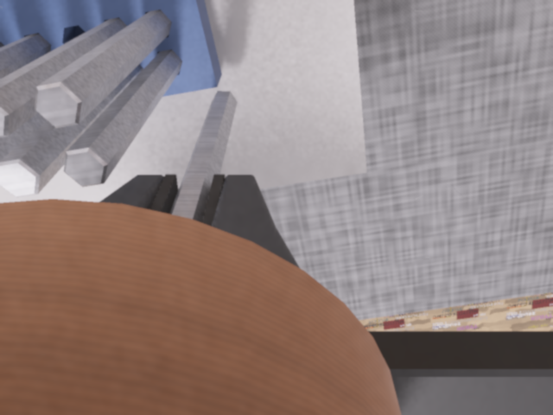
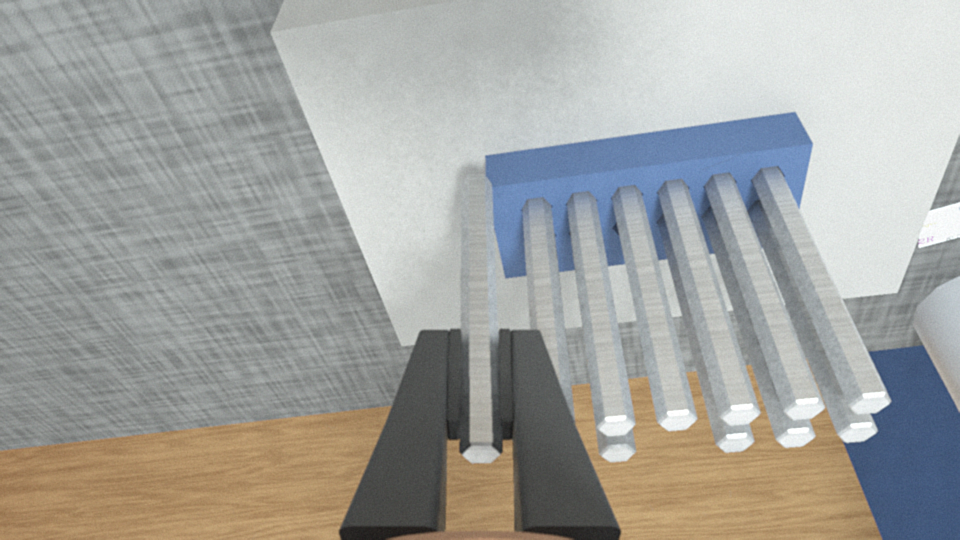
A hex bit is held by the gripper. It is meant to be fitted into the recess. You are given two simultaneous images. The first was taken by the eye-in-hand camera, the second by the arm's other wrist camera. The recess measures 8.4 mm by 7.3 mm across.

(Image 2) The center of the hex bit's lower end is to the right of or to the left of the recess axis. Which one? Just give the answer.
left
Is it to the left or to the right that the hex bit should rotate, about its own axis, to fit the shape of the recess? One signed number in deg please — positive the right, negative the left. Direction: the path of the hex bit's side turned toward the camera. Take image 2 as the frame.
-10
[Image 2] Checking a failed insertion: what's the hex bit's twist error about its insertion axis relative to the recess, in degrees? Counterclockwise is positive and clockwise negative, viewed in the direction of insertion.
-10°
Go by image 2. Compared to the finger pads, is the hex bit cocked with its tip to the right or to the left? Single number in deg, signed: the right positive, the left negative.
-1
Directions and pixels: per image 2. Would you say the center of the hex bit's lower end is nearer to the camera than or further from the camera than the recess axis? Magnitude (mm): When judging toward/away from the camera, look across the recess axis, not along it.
nearer, 23 mm
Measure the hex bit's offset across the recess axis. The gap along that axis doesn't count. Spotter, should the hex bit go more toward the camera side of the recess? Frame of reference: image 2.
No
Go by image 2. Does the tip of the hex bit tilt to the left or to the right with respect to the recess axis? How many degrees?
left, 1°
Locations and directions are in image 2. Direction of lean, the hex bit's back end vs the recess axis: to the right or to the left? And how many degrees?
right, 1°
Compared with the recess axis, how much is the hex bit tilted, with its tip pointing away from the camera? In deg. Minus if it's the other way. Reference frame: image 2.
1
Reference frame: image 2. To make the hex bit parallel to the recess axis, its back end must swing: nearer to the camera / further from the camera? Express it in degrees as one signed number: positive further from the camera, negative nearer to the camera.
1
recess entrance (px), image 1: [76, 40]
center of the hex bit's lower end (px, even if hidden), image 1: [224, 101]
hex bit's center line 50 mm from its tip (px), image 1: [197, 189]
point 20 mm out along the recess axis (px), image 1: [45, 57]
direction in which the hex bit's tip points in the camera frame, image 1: [0.01, -0.55, 0.84]
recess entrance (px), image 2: [627, 226]
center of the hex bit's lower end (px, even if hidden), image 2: [476, 183]
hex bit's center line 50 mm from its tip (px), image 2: [479, 338]
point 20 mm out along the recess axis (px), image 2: [639, 280]
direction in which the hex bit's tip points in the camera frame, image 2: [-0.01, -0.70, 0.71]
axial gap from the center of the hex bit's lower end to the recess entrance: 2 mm
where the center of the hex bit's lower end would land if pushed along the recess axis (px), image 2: [476, 177]
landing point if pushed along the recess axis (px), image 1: [225, 98]
